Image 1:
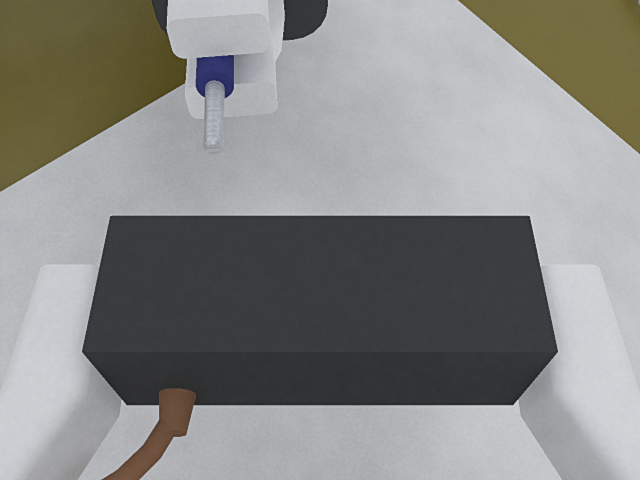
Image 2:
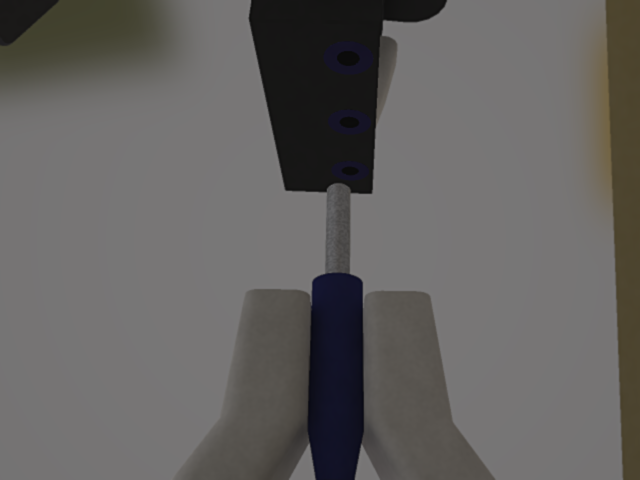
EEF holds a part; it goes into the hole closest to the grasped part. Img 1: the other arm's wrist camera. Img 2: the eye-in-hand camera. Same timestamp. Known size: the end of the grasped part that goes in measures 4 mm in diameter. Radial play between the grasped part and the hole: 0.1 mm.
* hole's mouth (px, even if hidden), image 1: (192, 269)
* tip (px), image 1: (213, 149)
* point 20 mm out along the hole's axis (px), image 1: (203, 177)
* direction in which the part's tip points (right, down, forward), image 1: [0.08, 0.82, -0.57]
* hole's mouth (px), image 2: (348, 58)
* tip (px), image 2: (338, 187)
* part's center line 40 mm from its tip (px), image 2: (335, 425)
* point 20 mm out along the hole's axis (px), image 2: (342, 150)
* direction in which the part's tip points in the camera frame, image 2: [0.02, -0.88, 0.48]
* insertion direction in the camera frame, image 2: [0.07, -0.91, 0.40]
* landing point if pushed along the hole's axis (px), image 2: (346, 63)
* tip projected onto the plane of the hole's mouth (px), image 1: (199, 269)

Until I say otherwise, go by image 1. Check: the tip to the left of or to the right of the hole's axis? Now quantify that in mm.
right, 1 mm

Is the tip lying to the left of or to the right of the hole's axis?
right

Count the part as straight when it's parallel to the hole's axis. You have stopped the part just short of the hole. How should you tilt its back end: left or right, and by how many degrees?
Right, 4°

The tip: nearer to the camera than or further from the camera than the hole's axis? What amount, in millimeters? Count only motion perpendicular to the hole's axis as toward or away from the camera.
nearer, 1 mm

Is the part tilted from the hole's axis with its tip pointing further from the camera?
no

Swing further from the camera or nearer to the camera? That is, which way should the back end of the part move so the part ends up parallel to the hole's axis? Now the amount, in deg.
nearer, 4°

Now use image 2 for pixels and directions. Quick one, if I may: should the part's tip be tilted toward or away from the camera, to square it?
Toward

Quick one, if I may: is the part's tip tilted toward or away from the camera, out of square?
Away
